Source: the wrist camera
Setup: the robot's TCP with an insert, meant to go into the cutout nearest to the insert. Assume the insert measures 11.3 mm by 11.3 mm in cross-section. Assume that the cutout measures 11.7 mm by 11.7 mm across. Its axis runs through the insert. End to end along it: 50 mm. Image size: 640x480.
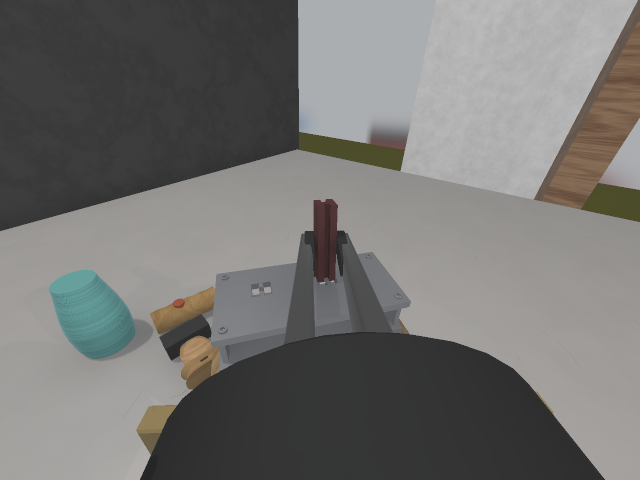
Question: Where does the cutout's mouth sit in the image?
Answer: [326, 278]

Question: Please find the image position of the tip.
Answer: [324, 276]

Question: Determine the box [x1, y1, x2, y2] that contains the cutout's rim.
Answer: [316, 271, 337, 285]

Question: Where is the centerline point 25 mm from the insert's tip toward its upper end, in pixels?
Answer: [324, 242]

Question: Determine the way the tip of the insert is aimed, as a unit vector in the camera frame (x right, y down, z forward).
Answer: [0.00, 0.89, 0.46]

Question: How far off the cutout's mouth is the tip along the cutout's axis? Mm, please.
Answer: 1.7 mm

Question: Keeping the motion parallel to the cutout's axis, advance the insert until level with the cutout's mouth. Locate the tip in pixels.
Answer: [324, 278]

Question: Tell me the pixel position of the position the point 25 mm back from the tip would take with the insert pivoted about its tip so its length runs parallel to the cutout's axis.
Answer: [326, 244]

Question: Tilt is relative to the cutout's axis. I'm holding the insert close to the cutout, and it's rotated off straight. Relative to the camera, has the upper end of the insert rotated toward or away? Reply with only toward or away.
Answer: away

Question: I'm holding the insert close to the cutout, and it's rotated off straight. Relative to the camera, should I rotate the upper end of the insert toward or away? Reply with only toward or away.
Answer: toward

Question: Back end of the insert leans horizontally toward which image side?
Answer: Left

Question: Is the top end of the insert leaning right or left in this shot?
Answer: Left.

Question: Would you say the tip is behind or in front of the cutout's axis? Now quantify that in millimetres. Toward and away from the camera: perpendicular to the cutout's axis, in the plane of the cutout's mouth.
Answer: 0.5 mm in front

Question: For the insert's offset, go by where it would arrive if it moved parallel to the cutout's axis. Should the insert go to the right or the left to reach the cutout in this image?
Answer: The right

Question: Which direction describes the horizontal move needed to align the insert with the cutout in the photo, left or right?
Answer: Right

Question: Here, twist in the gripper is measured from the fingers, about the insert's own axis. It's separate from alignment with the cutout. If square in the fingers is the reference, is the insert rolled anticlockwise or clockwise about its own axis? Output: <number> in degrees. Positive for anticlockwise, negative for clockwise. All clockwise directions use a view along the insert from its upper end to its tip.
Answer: 11

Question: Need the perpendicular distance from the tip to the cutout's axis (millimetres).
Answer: 1.7
